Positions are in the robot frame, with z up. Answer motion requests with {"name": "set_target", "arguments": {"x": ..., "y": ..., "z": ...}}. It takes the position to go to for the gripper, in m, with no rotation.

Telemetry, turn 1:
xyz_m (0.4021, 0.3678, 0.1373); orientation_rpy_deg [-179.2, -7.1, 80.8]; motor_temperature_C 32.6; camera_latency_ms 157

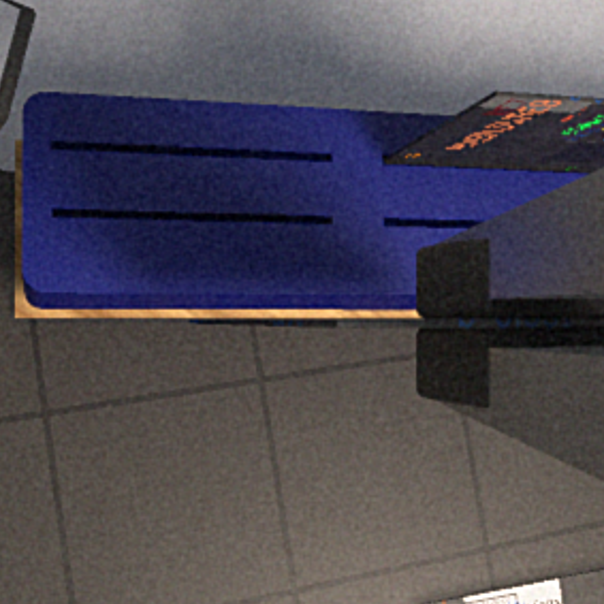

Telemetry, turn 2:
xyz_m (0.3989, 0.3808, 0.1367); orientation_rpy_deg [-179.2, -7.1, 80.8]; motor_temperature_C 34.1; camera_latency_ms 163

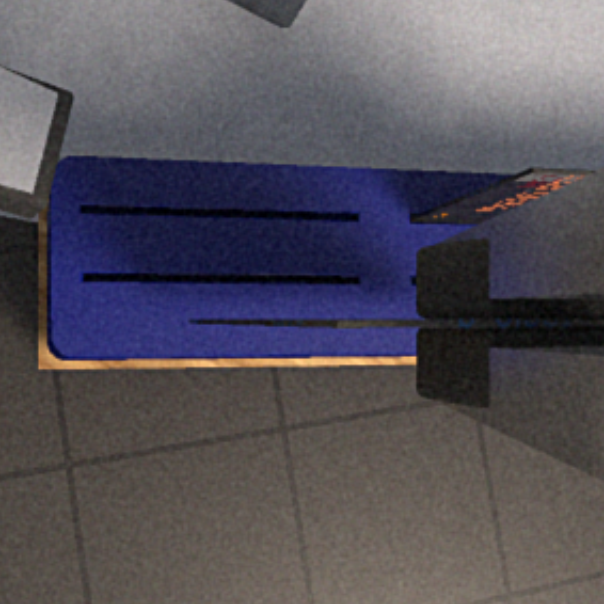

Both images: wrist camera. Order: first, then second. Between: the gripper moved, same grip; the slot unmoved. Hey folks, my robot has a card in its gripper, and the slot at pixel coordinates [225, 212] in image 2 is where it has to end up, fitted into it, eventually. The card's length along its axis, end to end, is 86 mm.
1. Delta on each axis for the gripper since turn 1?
(-0.0032, 0.0130, -0.0006)
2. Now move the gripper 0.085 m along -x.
{"name": "set_target", "arguments": {"x": 0.3139, "y": 0.3808, "z": 0.1367}}
